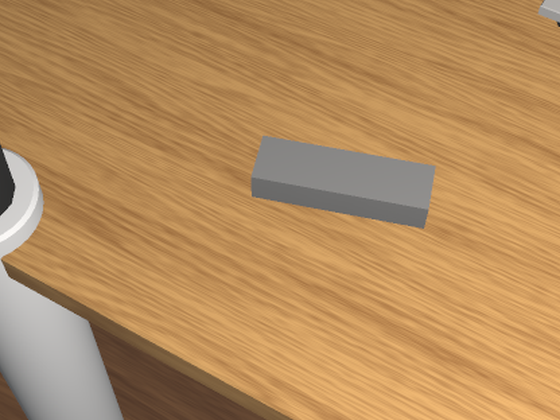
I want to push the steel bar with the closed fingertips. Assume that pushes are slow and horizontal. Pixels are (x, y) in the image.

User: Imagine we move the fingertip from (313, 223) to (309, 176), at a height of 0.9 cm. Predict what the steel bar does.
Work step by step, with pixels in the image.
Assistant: In the image, it goes mostly up.
The center of mass is at (342, 181).
The push's line passes left of the center of mass.
Pushing up, left of the center of mass, turns it clockwise.
Answer: It slides, and turns clockwise by about 30° (seen from above).
